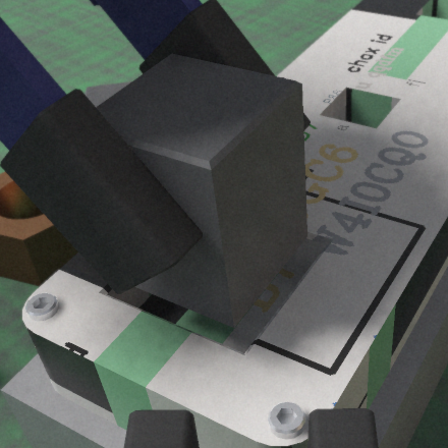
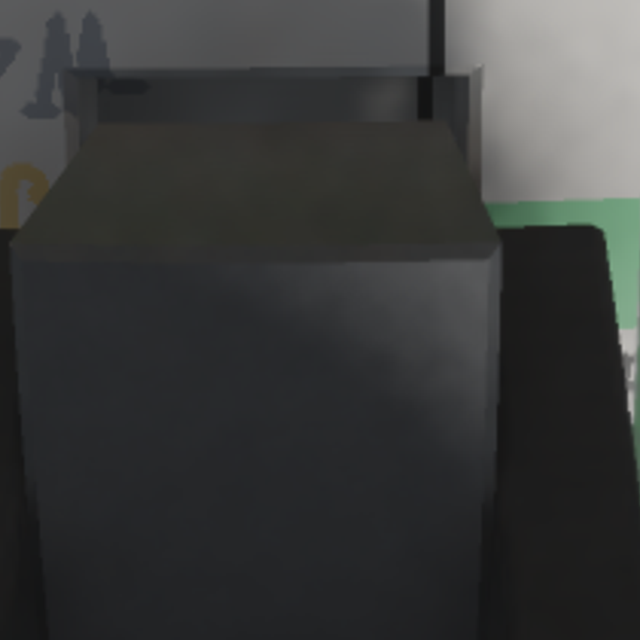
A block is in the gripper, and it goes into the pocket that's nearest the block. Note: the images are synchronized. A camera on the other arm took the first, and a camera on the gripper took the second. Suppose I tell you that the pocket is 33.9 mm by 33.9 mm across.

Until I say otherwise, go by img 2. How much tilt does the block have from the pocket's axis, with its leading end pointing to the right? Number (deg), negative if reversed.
0

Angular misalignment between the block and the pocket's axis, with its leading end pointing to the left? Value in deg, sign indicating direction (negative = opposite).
0

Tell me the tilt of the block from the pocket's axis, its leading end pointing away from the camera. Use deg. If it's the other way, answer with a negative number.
0

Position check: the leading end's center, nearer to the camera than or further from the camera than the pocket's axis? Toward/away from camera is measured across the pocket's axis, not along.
Further

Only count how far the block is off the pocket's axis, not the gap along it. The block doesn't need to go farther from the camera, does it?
No, it doesn't.

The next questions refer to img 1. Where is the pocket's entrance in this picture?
[218, 265]

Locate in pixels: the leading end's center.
[213, 260]

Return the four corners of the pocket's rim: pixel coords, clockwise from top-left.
[105, 291], [198, 199], [326, 241], [243, 349]

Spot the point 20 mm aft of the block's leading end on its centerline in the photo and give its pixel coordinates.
[201, 183]

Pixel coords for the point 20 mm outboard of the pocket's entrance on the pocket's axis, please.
[206, 190]

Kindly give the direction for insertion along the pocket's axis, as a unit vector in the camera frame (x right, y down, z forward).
[0.07, 0.75, 0.66]

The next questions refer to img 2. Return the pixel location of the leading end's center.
[274, 284]

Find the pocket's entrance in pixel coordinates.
[274, 269]

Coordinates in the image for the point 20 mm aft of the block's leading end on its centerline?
[267, 369]

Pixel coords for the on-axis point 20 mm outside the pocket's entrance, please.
[267, 350]

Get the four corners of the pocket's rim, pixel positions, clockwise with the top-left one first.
[74, 80], [470, 76], [464, 440], [91, 441]

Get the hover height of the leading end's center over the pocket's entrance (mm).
1.3

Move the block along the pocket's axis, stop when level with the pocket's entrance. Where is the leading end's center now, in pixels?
[275, 280]

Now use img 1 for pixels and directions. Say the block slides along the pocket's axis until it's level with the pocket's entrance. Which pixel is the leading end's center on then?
[214, 264]

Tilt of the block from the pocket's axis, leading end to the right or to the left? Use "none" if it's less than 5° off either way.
none
